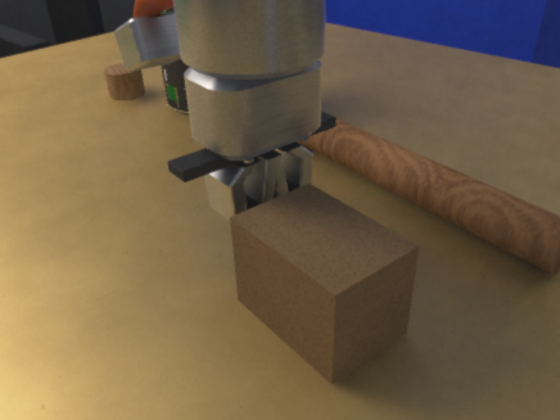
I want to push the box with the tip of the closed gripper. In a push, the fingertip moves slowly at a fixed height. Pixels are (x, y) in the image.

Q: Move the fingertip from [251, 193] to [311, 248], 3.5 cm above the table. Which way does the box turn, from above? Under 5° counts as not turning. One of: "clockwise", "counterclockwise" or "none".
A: none
